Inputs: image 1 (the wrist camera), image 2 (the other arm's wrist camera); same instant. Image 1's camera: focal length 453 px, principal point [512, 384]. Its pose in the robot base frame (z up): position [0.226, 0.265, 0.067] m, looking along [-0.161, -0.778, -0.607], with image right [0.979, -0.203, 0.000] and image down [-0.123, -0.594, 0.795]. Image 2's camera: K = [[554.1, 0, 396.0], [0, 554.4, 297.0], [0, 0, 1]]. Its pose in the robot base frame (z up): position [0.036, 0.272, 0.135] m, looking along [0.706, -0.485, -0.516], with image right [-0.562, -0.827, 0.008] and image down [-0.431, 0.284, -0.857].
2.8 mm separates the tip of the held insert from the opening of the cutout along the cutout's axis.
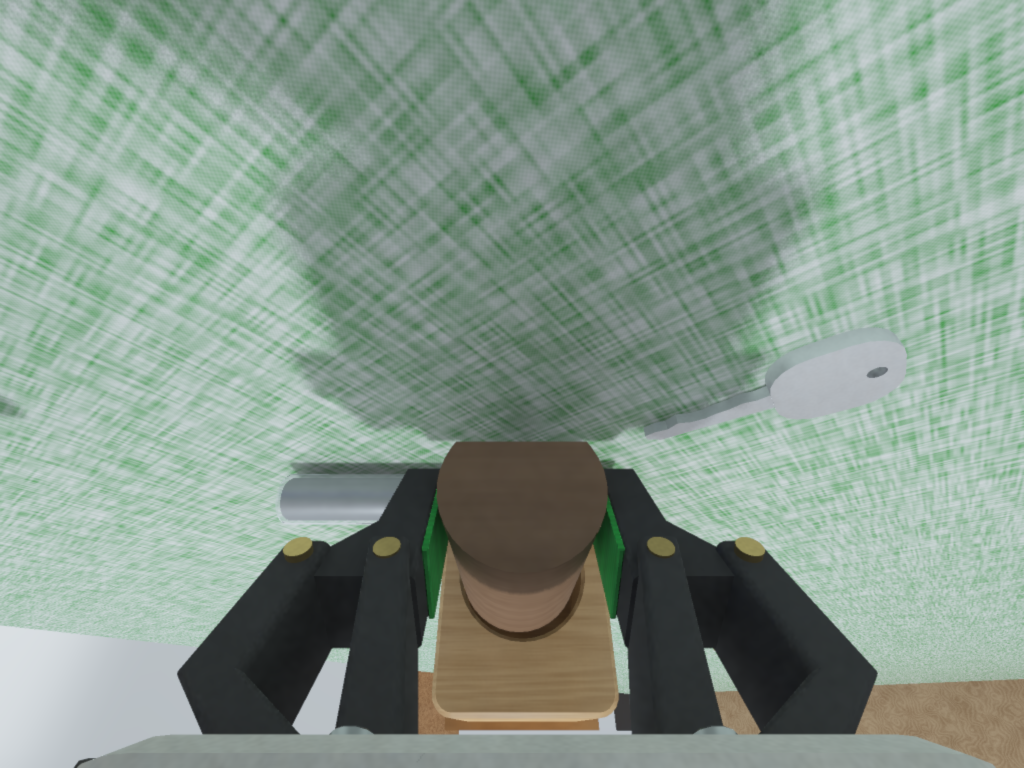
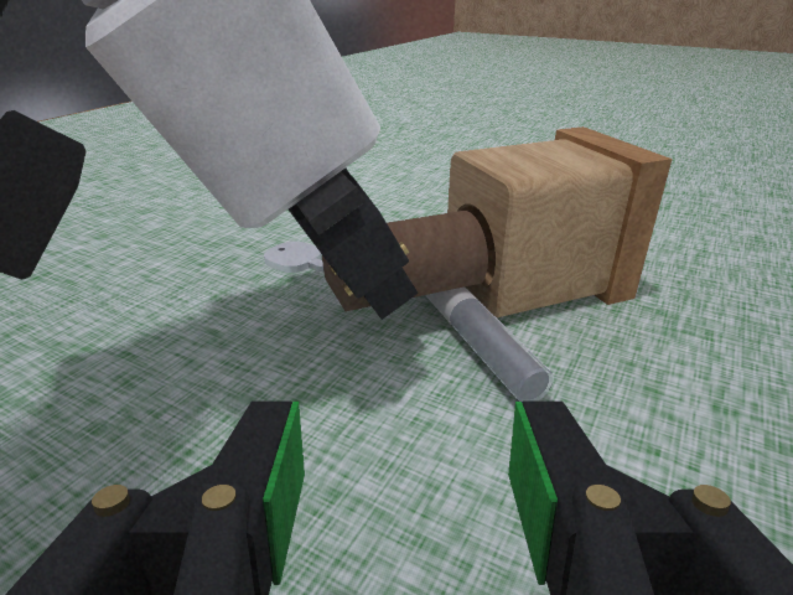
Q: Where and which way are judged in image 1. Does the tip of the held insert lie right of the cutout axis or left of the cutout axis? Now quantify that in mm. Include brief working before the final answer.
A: Leading end at [518, 569], cutout at [522, 570]
Gap along the axis ≈ 2.8 mm
Pushed straight in, it lands at [518, 572]
Its miss has a component of 3.7 px left
Scale that way ≈ 3.2 px/mm
Offset = 3.7 / 3.2 = 1.2 mm
So: left, 1.2 mm
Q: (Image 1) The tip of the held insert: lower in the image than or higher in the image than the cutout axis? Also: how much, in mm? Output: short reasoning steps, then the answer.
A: Leading end at [518, 569], cutout at [522, 570]
Gap along the axis ≈ 2.8 mm
Pushed straight in, it lands at [518, 572]
Its miss has a component of 1.6 px down in the image
Scale that way ≈ 3.35 px/mm
Offset = 1.6 / 3.35 = 0.5 mm
So: lower, 0.5 mm
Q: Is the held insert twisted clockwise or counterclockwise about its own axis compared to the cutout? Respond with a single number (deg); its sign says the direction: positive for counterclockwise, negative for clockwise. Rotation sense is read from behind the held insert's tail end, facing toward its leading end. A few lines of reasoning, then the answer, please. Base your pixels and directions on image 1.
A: Across its leading end, its midline runs from [463, 569] to [573, 569]
Matched to the cutout, that would run from [463, 569] to [573, 569]
So it's rolled about 0°
So: 0
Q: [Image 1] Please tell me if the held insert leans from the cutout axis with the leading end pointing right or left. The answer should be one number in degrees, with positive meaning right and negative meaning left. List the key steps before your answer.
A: Leading end at [518, 569]
50 mm back along its center line: [521, 505]
If it were straight, that would be at [521, 505]
The difference has a component of 0.0 px left
At about 4.56 px/mm, that's 0.0 / 4.56 = 0.0 mm
Its tail end leans asin(0.0 / 50) = 0° that way
So: 0
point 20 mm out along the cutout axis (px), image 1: [523, 550]
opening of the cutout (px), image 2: [471, 248]
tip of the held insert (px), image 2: [467, 249]
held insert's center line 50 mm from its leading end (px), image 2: [359, 269]
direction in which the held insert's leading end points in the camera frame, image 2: [0.92, -0.19, 0.33]
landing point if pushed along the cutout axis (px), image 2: [473, 248]
